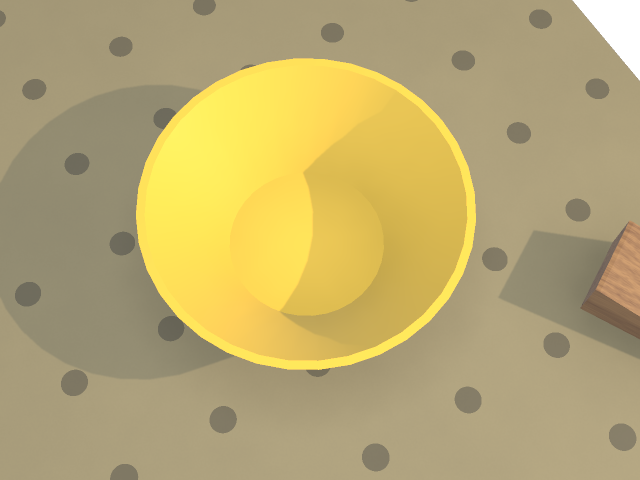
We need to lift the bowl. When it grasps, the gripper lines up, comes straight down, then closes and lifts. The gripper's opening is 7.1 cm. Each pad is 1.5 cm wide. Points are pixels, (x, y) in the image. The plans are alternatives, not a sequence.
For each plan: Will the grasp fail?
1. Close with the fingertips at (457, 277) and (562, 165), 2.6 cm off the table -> Yes.
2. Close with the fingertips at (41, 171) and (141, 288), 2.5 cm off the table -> Yes.
